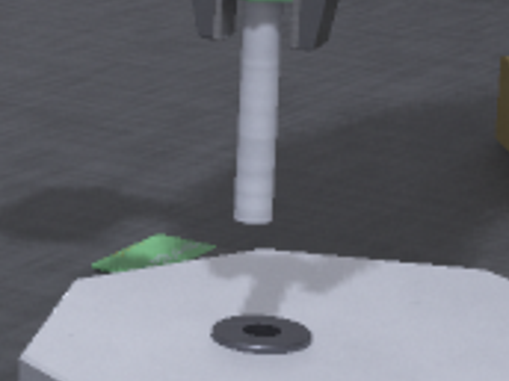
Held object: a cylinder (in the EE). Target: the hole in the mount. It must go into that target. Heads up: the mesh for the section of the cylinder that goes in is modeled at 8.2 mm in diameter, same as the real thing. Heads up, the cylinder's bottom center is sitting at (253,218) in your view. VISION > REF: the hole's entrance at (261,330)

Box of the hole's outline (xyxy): [242, 324, 281, 336]
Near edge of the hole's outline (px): (261,336)
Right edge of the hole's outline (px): (281,331)
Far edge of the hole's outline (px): (261,324)
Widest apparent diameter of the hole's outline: 39 px
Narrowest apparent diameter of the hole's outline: 13 px
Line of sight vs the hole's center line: 71 degrees
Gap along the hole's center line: 25.8 mm
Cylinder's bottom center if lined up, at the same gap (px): (267,216)
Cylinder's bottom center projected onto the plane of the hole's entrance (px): (247,331)
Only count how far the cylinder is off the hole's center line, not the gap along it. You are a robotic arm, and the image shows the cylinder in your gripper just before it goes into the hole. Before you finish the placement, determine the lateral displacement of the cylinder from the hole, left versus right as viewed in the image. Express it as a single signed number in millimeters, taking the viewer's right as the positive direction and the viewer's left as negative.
-3.0 mm
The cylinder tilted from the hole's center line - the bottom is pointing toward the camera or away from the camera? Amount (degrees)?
0 degrees
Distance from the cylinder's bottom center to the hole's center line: 3.4 mm
